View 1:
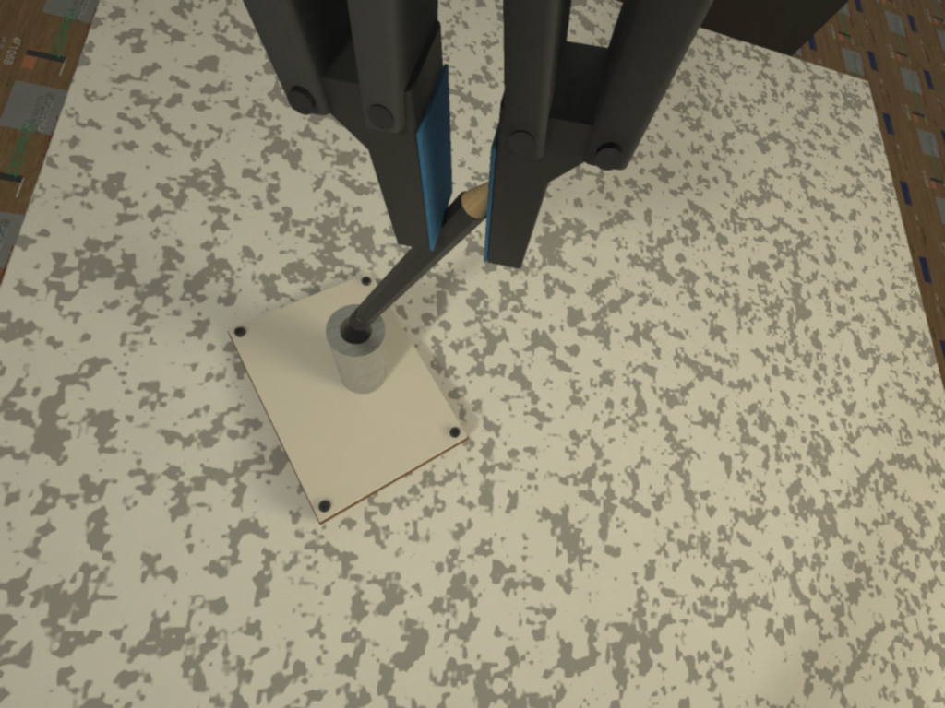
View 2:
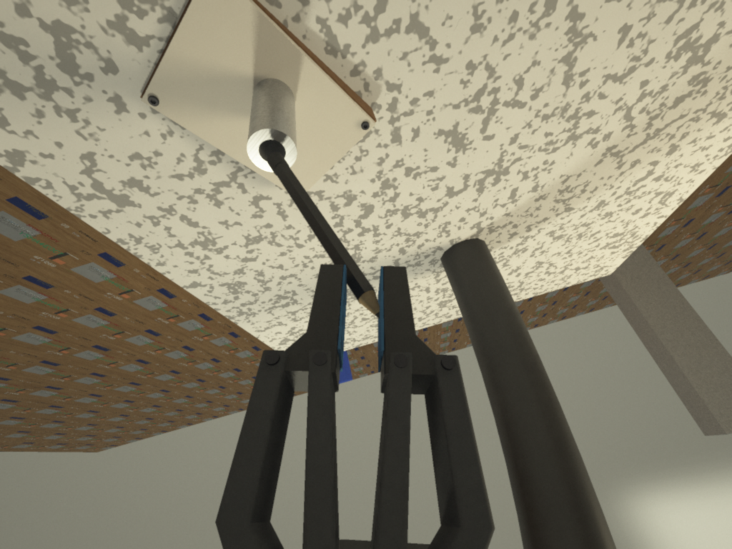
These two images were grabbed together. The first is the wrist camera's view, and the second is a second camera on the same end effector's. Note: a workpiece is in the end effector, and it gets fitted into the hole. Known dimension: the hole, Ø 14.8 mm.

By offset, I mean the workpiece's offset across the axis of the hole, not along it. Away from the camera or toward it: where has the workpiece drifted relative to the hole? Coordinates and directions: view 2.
Toward it
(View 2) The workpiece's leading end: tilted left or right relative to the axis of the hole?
left
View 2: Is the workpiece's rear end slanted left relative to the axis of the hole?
no
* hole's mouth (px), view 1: [355, 329]
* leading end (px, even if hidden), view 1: [358, 321]
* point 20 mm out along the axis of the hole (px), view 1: [352, 309]
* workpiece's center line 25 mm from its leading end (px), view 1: [376, 303]
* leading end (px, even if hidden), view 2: [274, 158]
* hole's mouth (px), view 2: [272, 151]
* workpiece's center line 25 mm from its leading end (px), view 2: [292, 185]
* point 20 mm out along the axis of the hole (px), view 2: [271, 173]
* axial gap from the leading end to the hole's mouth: 8 mm
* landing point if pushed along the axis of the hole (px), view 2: [274, 150]
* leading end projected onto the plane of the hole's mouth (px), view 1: [359, 329]
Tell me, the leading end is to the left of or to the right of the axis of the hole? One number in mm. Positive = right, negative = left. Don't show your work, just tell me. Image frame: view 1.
2
